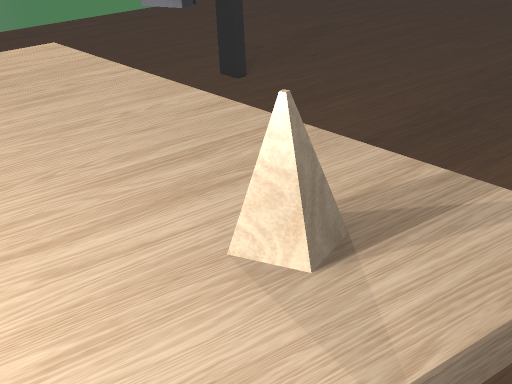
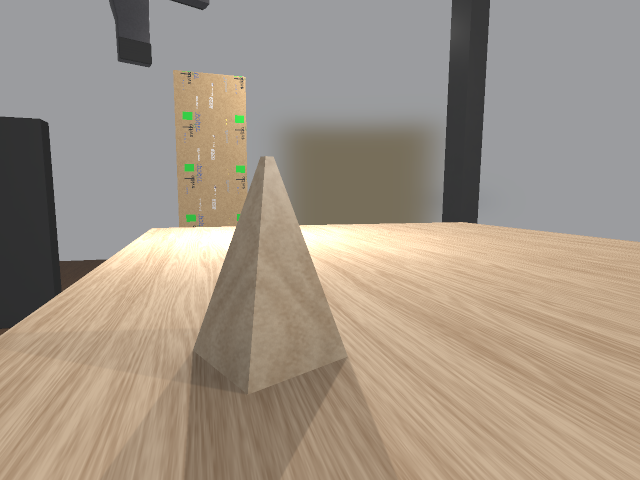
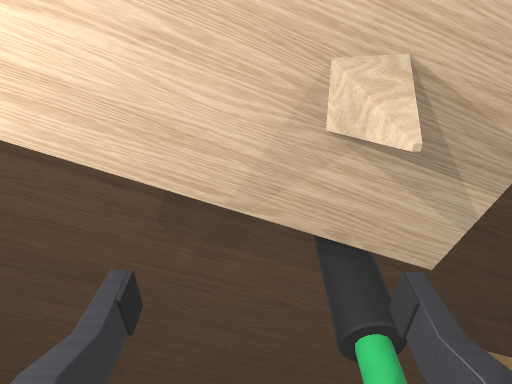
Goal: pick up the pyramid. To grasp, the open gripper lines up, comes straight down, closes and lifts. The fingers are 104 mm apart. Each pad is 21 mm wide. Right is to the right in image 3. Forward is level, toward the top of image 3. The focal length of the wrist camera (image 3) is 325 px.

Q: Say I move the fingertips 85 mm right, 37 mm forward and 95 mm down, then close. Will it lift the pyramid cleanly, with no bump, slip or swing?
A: Yes.

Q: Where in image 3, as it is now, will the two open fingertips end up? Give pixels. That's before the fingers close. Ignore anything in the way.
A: [320, 120] and [496, 121]

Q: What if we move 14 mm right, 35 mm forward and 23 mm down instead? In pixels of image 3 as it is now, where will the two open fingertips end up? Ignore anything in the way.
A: [173, 186] and [428, 188]

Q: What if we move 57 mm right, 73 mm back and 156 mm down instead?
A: [267, 210] and [379, 211]
